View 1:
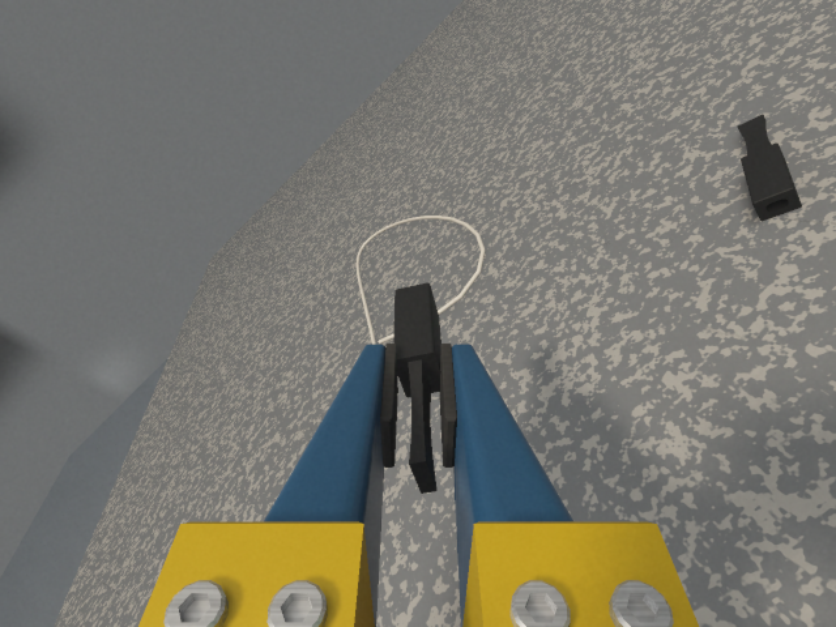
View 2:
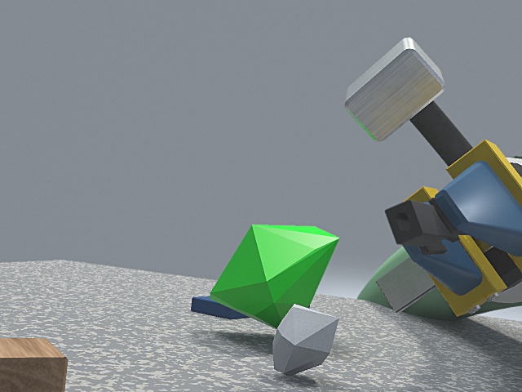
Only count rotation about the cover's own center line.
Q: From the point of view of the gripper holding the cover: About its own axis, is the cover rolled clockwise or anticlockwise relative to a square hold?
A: Anticlockwise

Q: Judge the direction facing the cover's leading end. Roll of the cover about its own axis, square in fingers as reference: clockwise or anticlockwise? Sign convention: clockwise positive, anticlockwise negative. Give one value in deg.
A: 14

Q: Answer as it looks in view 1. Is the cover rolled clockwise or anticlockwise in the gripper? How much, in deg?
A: Anticlockwise, 14 degrees
